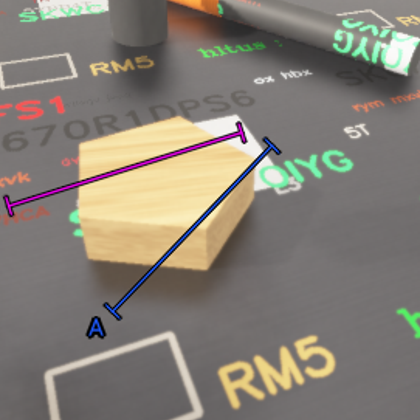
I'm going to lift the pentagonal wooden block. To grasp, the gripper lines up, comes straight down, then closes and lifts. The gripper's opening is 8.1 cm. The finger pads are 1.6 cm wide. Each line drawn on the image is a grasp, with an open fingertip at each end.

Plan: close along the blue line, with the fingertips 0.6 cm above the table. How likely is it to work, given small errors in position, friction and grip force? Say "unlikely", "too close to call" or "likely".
likely
